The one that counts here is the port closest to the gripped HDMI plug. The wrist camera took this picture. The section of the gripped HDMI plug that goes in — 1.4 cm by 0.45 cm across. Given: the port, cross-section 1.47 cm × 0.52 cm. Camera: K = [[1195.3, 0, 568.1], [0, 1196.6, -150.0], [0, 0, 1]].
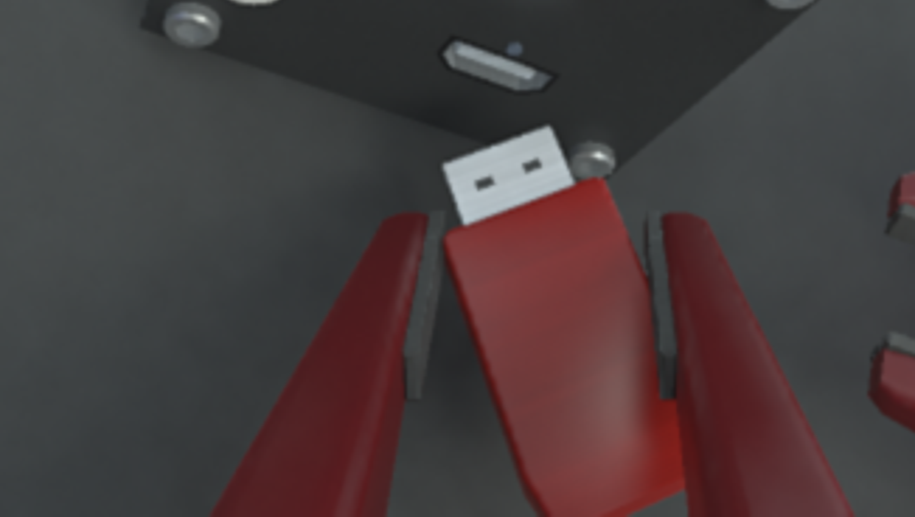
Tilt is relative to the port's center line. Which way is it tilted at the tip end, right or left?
left
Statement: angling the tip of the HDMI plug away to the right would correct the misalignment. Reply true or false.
true
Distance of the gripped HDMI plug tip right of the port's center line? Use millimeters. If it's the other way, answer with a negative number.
+1.0
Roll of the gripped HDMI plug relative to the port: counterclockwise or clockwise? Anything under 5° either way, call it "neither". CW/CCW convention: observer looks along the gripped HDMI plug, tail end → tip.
Counterclockwise
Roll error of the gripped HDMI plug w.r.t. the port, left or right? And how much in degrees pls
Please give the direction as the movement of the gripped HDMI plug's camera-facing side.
31° left
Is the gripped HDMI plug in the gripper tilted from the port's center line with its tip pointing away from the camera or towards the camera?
Towards
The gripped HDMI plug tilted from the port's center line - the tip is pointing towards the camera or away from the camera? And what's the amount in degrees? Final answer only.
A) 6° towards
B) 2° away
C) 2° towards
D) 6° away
A
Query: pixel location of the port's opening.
x=494, y=68
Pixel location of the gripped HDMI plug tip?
x=497, y=151
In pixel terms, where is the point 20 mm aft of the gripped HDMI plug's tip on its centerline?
x=555, y=302
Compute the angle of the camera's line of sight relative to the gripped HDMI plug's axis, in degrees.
66
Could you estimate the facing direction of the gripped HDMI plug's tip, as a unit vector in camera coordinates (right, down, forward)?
[-0.37, -0.73, 0.58]
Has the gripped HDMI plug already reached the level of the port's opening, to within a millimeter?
No
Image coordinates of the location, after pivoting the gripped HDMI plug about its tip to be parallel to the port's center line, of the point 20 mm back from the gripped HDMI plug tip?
x=487, y=305
